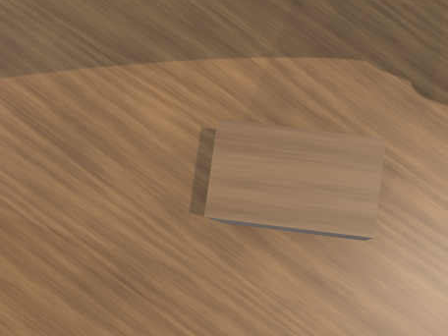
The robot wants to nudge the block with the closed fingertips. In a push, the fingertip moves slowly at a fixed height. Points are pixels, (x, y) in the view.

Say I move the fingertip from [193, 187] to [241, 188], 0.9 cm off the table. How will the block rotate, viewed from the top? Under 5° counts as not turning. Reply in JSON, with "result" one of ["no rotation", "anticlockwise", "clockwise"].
{"result": "no rotation"}

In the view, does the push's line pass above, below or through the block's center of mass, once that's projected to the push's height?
Through it
